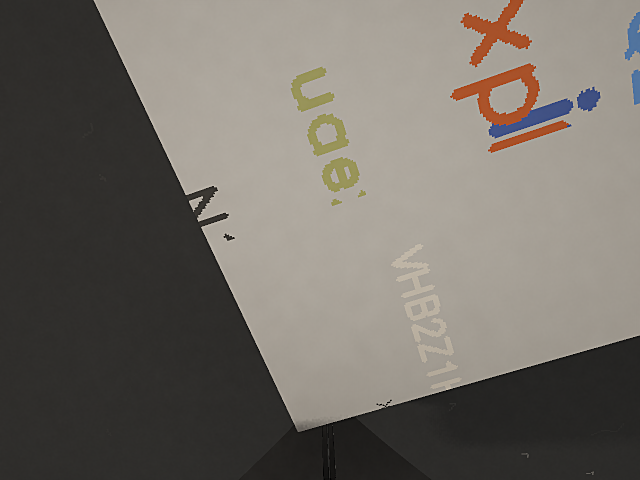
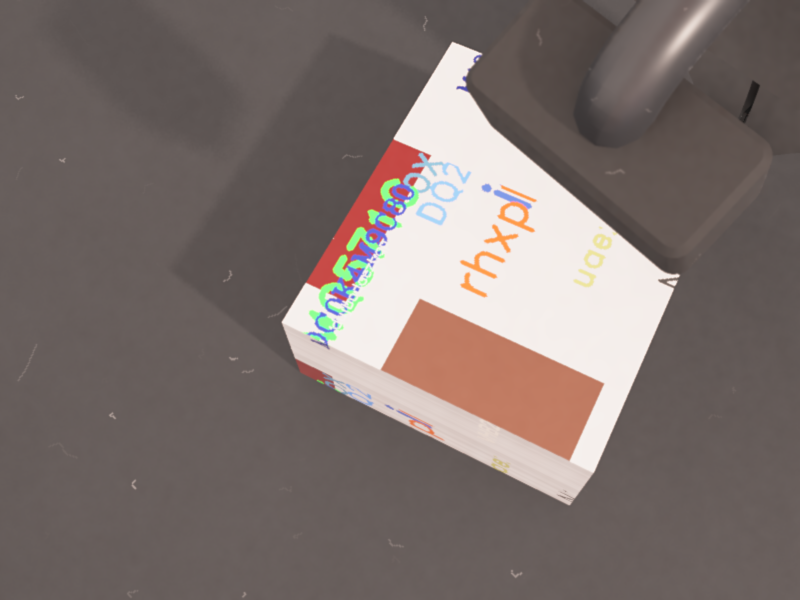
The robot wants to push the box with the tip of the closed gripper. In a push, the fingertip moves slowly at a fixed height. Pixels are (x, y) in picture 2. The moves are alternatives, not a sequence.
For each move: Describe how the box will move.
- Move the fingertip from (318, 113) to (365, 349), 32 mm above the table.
It slides, and turns counterclockwise by about 25° (seen from above).
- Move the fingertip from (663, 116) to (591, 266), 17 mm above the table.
It slides, and turns clockwise by about 20° (seen from above).
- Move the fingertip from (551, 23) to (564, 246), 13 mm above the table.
It slides, and turns clockwise by about 15° (seen from above).
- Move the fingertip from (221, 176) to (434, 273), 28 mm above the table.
It slides, and turns counterclockwise by about 10° (seen from above).
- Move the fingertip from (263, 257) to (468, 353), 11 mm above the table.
It slides, and turns counterclockwise by about 40° (seen from above).
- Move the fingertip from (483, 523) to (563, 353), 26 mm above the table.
It slides, and turns counterclockwise by about 15° (seen from above).
